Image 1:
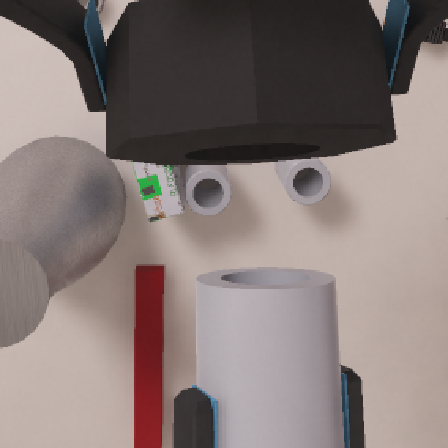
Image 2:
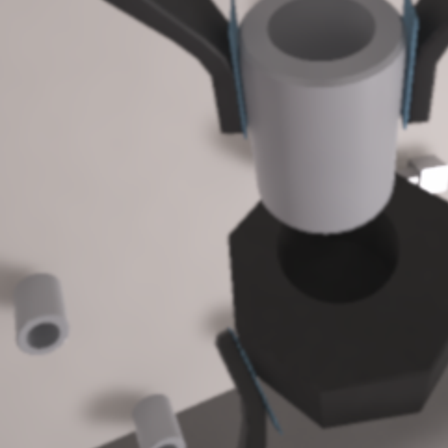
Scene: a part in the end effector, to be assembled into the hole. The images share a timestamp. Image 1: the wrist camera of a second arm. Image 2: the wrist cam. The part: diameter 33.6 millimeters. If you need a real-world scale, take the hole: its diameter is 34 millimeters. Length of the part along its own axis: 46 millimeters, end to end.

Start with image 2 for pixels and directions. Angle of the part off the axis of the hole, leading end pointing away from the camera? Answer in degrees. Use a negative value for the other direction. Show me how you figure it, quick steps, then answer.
If it were straight, the part would be seen about 35° from end-on
It's seen about 39° from end-on
Its tail end leans 39 - 35 = 4° away from the camera, so its leading end points toward the camera
Answer: -4

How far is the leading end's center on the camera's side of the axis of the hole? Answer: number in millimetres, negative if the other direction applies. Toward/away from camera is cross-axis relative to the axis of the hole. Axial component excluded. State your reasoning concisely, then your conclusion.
Image 2: leading end at (324, 175), hole at (337, 244)
Image 1: leading end at (265, 277), hole at (252, 153)
Let g be the gap along the axis, d the offset away from image 2's camera, and s the offset to the right in image 2
s ≈ -3.0 mm
In image 2 it looks 16.6 mm out along the axis: 0.49 g + 0.87 d + 0.01 s = 16.6
In image 1 it looks 29.9 mm out along the axis: 0.99 g + 0.09 d - 0.06 s = 29.9
Solving: g = 29.8 mm, d = 2.3 mm
Answer: -2.3
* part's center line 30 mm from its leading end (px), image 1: (268, 414)
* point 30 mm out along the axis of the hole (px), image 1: (260, 280)
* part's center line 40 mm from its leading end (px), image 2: (321, 49)
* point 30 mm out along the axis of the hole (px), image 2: (337, 182)
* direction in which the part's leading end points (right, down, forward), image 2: [0.04, 0.73, 0.68]
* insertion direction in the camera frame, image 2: [0.05, 0.68, 0.73]
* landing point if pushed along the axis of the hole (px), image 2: (326, 237)
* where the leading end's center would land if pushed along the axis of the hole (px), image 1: (256, 154)
